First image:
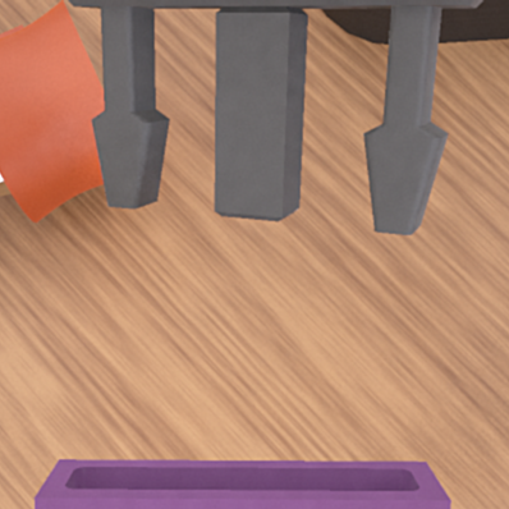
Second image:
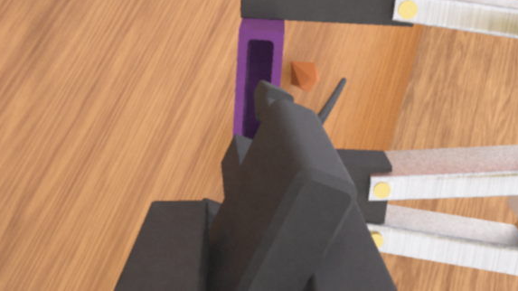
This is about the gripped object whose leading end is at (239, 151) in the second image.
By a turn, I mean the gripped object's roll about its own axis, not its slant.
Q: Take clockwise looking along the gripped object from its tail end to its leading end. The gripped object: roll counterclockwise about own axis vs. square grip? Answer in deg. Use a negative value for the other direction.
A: -26
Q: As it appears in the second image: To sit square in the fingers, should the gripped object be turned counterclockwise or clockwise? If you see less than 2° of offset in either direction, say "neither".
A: counterclockwise
